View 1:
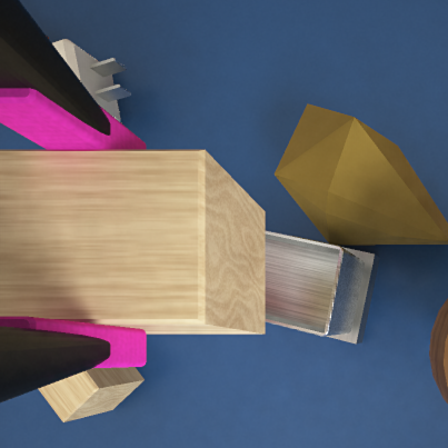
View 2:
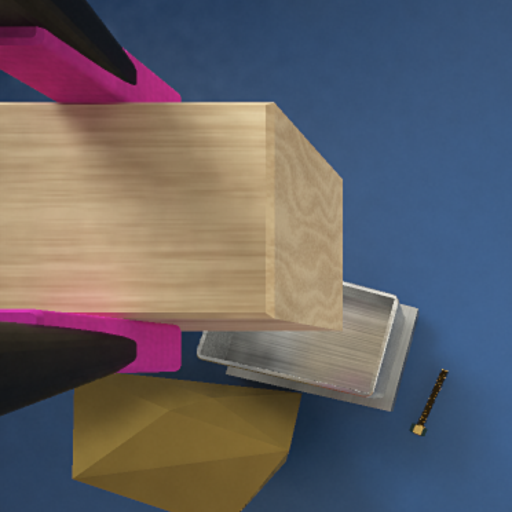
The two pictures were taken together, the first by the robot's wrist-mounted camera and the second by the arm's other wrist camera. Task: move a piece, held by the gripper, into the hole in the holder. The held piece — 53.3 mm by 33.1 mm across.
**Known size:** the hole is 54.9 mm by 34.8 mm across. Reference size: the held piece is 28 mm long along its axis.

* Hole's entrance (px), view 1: (271, 278)
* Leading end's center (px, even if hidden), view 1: (168, 273)
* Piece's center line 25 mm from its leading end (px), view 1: (74, 240)
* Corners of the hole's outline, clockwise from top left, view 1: (219, 223), (340, 249), (324, 333), (208, 304)
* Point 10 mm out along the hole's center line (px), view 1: (257, 274)
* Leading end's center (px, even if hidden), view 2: (222, 256)
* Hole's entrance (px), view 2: (301, 325)
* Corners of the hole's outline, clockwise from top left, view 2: (233, 256), (394, 298), (368, 393), (199, 354)
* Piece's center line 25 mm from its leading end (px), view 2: (111, 214)
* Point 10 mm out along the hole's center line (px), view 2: (290, 319)
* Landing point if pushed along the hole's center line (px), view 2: (300, 310)
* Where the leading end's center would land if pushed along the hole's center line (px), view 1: (273, 290)
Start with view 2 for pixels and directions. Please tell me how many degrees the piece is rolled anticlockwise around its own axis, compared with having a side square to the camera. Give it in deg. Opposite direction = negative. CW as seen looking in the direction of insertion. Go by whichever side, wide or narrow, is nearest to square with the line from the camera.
20
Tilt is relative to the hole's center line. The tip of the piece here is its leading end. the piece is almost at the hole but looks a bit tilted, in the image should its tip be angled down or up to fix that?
its tip should be angled down.
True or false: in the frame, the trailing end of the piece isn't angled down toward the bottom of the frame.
False
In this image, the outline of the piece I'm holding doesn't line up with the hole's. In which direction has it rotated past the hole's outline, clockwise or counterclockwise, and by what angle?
Counterclockwise, 14°.
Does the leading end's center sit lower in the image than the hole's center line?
No
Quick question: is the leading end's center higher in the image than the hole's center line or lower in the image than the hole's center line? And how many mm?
Higher, 5.2 mm
